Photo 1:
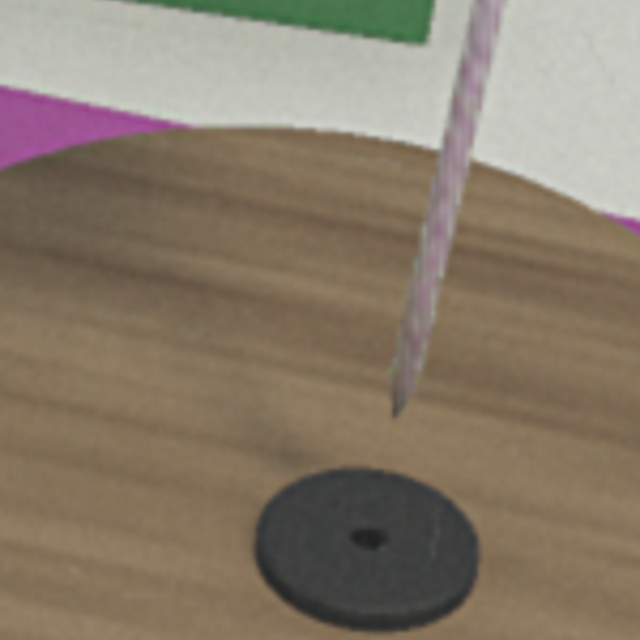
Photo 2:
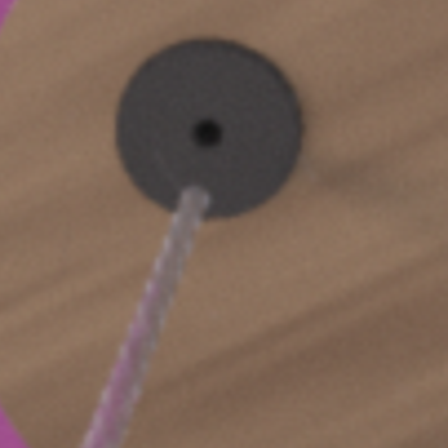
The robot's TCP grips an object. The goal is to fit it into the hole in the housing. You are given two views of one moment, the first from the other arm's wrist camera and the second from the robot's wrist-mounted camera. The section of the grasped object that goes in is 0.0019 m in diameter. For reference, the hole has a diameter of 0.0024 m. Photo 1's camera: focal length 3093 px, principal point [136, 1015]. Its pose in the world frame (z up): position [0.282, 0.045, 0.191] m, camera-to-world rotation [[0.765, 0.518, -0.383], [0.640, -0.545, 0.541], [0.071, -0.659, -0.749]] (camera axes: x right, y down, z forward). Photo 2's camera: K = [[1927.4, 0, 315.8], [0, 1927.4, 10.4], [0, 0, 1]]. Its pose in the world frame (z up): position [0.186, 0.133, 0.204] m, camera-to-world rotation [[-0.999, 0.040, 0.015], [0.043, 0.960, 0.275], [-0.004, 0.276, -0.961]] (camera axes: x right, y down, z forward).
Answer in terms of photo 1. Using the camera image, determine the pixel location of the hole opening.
[369, 535]

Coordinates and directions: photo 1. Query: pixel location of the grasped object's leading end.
[395, 417]

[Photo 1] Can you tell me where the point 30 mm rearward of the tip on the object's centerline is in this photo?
[485, 20]

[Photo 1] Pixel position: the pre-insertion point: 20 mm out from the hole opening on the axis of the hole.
[410, 287]

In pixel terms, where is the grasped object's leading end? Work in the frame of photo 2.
[199, 186]

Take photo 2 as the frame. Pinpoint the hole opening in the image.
[208, 134]

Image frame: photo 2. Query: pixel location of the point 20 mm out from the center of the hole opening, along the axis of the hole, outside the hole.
[191, 230]

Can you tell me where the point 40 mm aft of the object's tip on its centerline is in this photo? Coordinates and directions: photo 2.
[107, 429]

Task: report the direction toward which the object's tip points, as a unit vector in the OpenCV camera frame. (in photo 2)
[0.07, -0.25, 0.96]

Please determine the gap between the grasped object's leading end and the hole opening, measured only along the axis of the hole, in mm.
10 mm

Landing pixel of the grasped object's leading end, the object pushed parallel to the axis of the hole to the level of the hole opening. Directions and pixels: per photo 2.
[207, 143]

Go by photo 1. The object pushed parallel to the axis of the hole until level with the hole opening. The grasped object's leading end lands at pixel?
[376, 531]

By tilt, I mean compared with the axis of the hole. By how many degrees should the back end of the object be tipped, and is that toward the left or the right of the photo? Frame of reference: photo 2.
4°, toward the right.

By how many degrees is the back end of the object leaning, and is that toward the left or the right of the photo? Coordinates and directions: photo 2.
4°, toward the left.

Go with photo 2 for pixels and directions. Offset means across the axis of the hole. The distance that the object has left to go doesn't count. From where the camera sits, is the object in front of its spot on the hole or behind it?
behind

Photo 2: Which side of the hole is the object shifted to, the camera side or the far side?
The far side, 1 mm.

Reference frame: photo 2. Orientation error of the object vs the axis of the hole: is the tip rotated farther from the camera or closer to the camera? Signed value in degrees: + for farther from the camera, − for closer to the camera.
1

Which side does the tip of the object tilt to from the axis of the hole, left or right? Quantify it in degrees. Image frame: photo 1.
Left, 3°

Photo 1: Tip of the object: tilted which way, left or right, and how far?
3° to the left
